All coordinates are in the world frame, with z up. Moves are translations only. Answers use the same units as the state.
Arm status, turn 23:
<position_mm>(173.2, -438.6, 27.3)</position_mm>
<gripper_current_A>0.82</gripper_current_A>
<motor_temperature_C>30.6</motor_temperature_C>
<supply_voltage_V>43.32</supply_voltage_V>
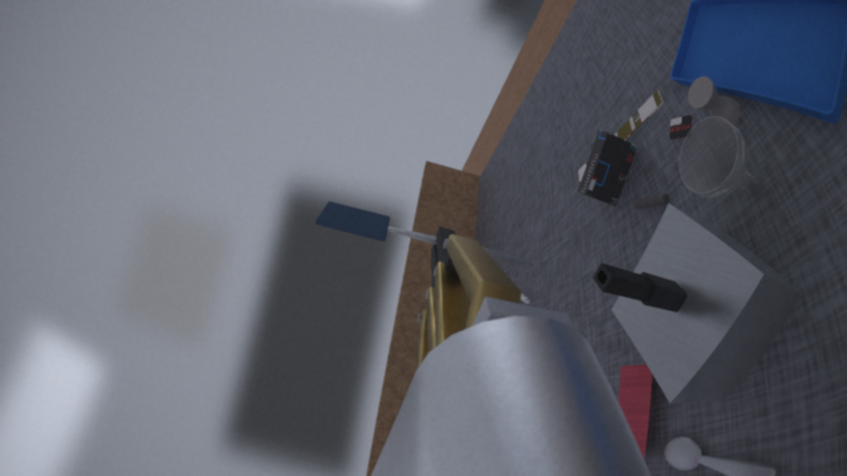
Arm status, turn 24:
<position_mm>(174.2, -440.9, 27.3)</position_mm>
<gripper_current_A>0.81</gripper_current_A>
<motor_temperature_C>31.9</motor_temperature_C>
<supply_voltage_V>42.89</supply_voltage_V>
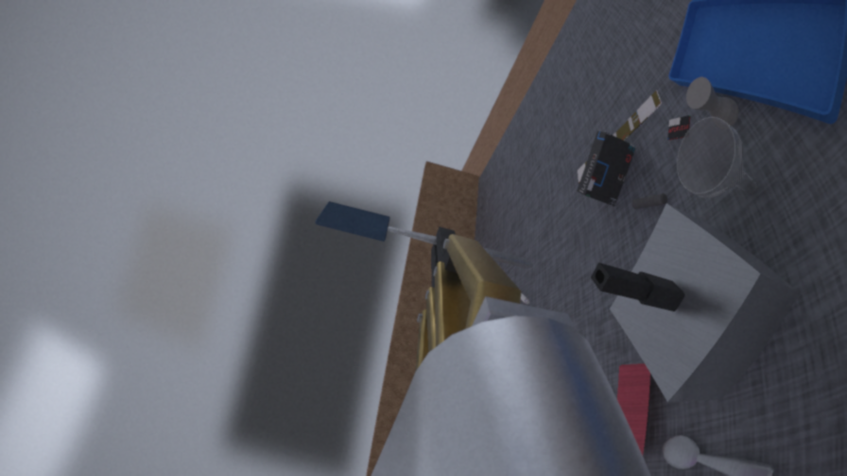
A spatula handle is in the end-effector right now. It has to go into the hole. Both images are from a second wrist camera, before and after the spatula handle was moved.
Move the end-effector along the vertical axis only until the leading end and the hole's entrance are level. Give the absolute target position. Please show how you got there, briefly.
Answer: Now at (174.2, -440.9, 27.3)
Move by (0.0, 0.0, -30.0)
x: 174.2 + 0.0 = 174.2
y: -440.9 + 0.0 = -440.9
z: 27.3 - 30.0 = -2.7
So: (174.2, -440.9, -2.7)
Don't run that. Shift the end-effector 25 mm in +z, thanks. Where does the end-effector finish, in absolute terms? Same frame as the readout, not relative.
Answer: (174.2, -440.9, 52.3)
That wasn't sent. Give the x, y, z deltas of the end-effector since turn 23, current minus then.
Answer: (1.0, -2.3, 0.0)
